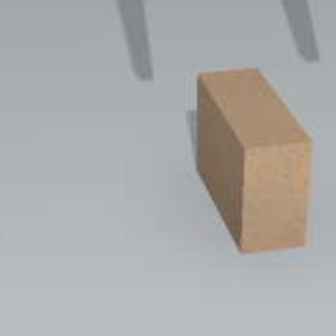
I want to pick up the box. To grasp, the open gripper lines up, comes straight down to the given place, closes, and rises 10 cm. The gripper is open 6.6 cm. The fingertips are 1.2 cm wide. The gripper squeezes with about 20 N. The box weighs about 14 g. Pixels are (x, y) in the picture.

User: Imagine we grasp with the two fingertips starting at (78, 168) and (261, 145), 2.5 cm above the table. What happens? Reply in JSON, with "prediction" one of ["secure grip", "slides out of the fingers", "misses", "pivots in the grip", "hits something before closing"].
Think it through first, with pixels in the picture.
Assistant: Way in: a finger hits the box at (260, 101).
Answer: {"prediction": "hits something before closing"}
